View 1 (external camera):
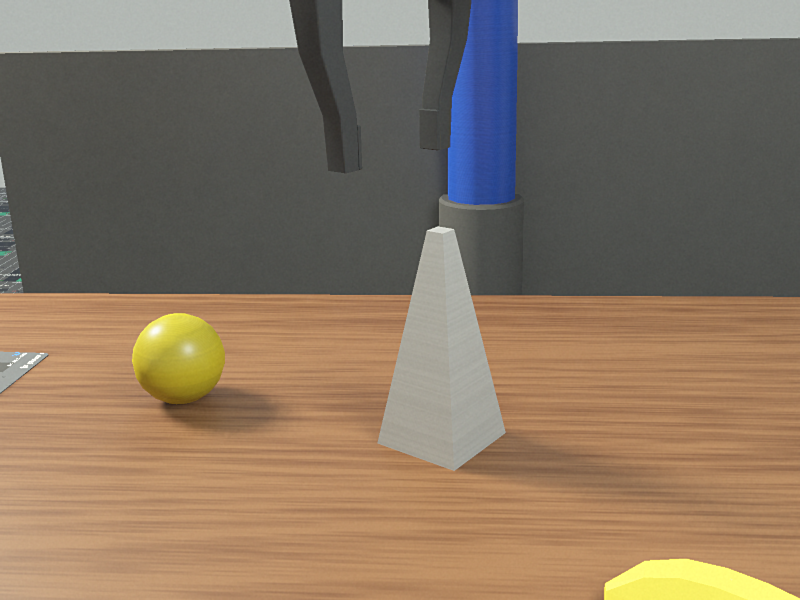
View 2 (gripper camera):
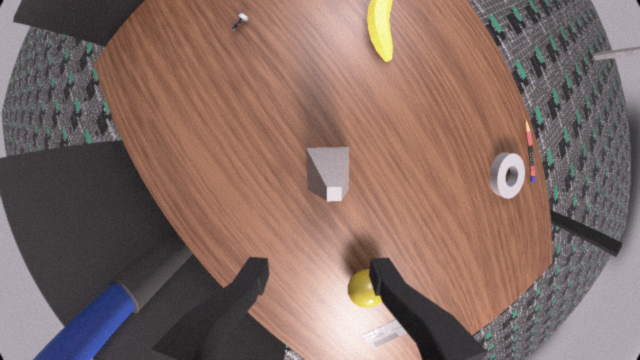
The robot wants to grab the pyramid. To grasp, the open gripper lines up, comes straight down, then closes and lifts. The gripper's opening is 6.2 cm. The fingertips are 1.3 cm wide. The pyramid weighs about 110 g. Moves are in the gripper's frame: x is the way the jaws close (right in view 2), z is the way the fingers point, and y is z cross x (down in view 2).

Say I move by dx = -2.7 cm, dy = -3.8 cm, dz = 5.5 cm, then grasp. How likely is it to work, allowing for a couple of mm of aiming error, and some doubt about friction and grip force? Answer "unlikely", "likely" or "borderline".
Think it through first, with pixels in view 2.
Open fingertips: (248, 186) and (325, 187)
Their height above the table: 9.4 cm
Way in: a finger hits the pyramid at (328, 201).
Answer: unlikely

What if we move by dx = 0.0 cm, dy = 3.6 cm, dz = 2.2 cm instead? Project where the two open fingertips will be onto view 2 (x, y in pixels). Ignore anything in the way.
(278, 289) and (359, 289)

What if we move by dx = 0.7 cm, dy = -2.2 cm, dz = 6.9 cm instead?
(292, 200) and (363, 200)

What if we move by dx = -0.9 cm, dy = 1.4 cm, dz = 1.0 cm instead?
(260, 274) and (351, 276)

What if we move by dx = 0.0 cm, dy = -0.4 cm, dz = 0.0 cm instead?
(268, 261) and (370, 261)

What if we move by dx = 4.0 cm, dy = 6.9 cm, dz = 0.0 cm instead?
(330, 338) and (407, 331)

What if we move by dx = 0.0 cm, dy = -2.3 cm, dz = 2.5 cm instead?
(273, 217) and (365, 218)

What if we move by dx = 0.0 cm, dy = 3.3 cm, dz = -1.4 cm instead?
(270, 318) and (367, 318)

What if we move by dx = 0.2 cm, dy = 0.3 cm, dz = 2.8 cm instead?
(280, 249) and (364, 249)
